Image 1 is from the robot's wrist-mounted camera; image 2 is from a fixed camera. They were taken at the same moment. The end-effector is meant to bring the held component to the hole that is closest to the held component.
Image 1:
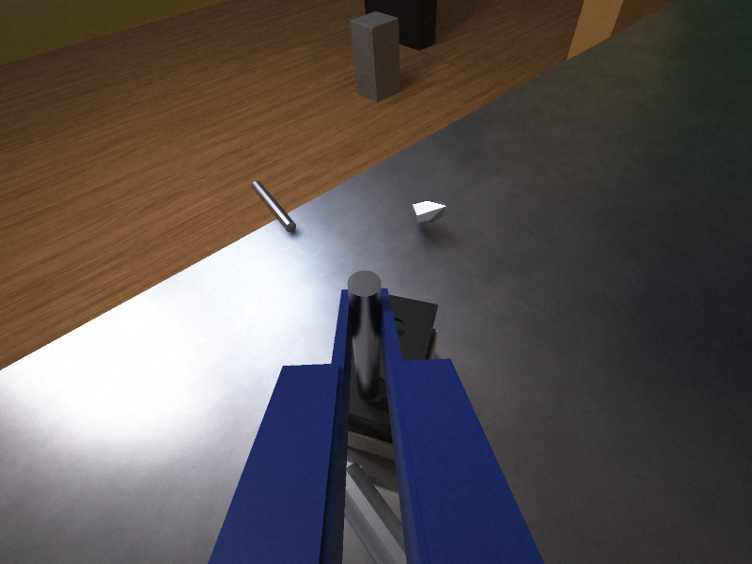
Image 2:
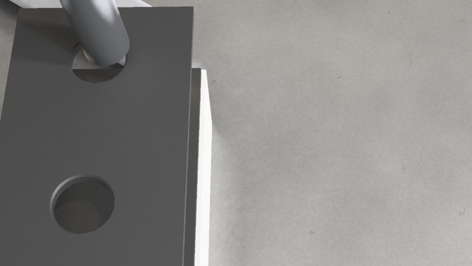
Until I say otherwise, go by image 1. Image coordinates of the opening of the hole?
(374, 389)
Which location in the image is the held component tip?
(368, 390)
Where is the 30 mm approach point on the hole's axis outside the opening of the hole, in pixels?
(369, 362)
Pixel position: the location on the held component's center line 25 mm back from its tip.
(367, 367)
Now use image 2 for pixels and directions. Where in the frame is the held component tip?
(106, 46)
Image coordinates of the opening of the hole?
(97, 58)
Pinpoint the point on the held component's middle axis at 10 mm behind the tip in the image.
(96, 22)
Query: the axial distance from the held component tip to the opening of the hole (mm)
2
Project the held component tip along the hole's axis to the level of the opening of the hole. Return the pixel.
(108, 51)
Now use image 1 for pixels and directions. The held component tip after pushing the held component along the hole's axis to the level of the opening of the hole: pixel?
(368, 391)
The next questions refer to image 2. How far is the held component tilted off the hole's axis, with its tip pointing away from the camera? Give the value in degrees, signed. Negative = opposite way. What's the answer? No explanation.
0
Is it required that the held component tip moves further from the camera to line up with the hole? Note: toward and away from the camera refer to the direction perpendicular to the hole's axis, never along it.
no
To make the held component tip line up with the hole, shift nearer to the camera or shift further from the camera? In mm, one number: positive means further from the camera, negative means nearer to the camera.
-1
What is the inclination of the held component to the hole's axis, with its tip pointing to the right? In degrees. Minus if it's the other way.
4
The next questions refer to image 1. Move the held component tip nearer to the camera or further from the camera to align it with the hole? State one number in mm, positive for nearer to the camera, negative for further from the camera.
-1
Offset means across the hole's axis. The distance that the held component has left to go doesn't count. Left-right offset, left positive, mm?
3 mm
